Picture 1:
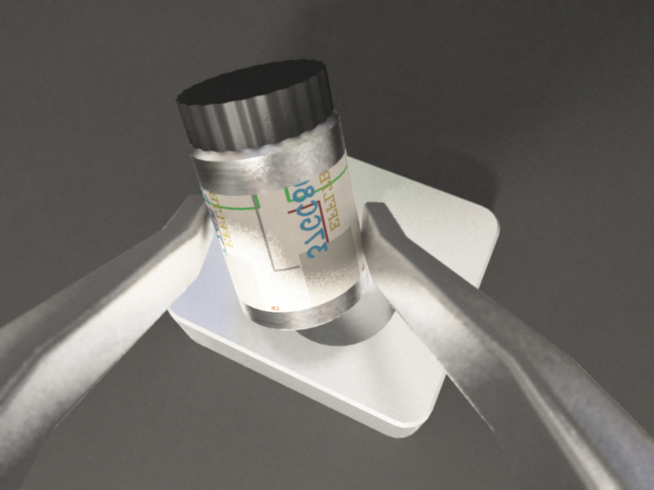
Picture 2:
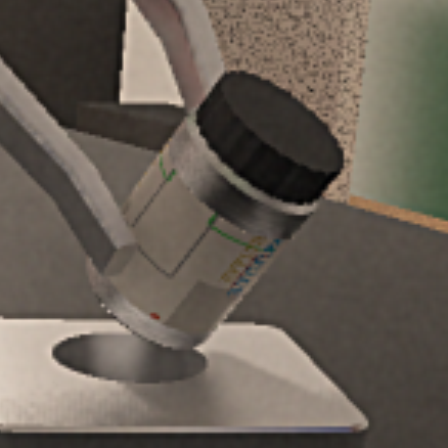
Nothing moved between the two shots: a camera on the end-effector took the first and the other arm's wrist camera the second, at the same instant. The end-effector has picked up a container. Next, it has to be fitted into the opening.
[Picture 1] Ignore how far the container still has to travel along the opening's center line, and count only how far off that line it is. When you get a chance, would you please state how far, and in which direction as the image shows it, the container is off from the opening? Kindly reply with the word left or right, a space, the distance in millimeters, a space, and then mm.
left 11 mm

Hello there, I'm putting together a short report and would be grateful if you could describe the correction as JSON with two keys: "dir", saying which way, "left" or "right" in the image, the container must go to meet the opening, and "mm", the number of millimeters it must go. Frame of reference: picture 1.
{"dir": "right", "mm": 11}

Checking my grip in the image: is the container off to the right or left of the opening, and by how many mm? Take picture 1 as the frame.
Left, 11 mm

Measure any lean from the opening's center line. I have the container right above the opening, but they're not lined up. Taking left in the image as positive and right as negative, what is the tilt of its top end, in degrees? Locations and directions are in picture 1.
7°

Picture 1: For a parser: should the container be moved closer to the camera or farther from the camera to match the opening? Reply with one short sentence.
It should be moved farther from the camera.

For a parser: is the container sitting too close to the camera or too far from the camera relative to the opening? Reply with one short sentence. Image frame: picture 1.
It is too close to the camera.

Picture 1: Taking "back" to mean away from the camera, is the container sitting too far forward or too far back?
too far forward

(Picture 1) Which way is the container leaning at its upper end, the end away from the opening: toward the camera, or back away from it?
Back away from it
